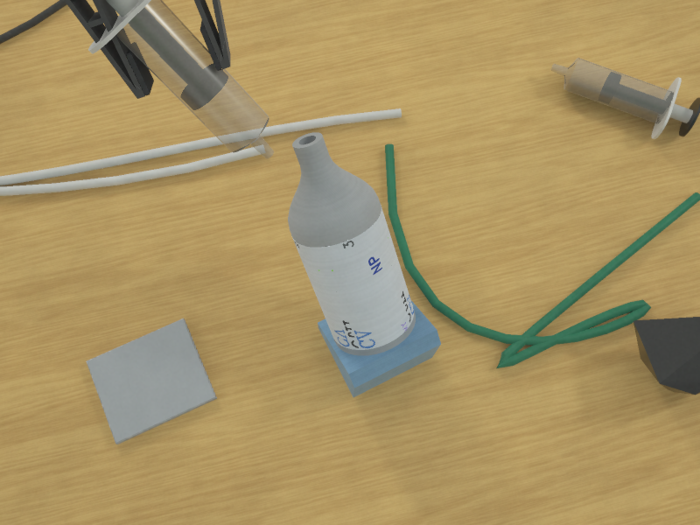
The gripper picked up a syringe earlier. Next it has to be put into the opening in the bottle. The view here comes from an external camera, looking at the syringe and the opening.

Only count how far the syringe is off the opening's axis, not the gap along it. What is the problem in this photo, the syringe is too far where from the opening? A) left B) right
A
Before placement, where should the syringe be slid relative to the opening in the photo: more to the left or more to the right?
It should be slid more to the right.
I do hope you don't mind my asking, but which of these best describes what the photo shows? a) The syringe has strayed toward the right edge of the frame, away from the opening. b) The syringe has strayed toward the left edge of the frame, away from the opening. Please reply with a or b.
b
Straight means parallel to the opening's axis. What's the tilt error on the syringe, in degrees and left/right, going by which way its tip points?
21° right
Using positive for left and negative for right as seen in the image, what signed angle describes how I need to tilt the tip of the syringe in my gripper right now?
21°
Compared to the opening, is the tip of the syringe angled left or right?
Right.
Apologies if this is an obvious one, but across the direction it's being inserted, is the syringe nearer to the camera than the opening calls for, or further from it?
nearer
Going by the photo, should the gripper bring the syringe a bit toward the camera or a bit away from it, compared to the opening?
A bit away from the camera, 23 mm.
